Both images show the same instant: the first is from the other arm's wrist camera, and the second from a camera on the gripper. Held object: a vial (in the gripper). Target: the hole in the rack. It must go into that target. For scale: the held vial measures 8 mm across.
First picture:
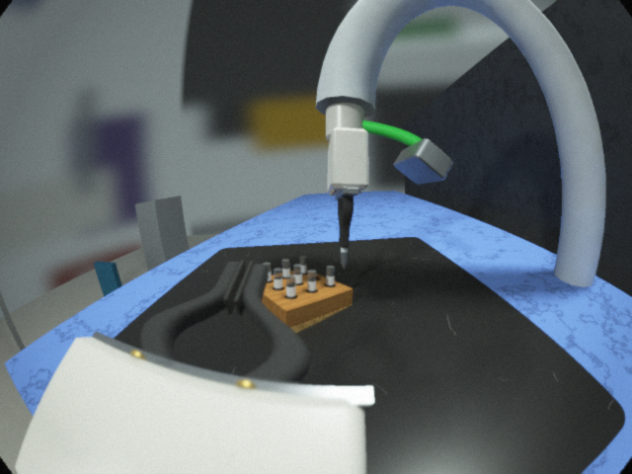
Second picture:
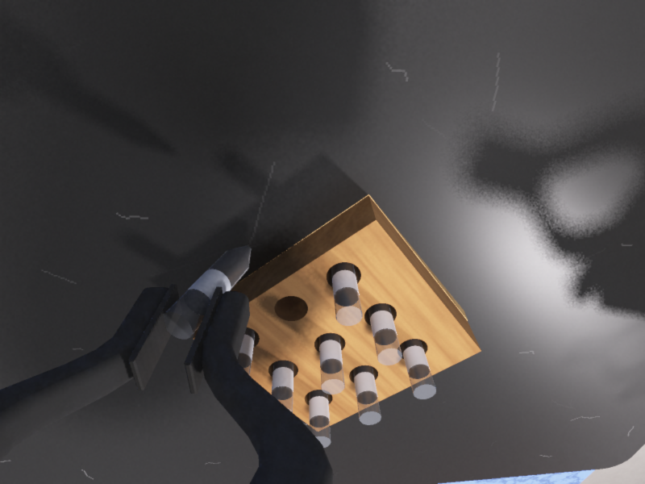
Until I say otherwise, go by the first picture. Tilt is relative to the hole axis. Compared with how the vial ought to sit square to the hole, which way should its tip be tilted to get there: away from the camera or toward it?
Away from the camera
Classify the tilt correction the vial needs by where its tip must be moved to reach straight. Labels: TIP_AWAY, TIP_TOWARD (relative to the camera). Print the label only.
TIP_AWAY
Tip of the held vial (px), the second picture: (247, 248)
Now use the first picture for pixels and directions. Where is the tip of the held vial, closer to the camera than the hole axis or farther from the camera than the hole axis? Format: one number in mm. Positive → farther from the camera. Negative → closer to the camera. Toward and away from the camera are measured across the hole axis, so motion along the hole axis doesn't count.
14.2
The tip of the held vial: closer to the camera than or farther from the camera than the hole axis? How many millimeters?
Farther, 14.2 mm
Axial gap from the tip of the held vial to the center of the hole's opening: 8.3 mm
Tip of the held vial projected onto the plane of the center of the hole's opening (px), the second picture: (250, 233)
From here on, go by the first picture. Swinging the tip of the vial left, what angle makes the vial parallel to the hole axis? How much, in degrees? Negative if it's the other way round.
0
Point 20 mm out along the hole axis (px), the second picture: (290, 351)
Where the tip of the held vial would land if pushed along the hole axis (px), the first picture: (343, 275)
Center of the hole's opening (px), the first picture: (315, 279)
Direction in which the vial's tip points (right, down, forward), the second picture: [0.32, -0.49, 0.81]
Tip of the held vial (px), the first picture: (344, 268)
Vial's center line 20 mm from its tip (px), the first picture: (344, 250)
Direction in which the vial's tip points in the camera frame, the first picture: [-0.04, 0.98, -0.18]
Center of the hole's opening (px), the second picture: (291, 308)
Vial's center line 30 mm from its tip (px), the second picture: (190, 311)
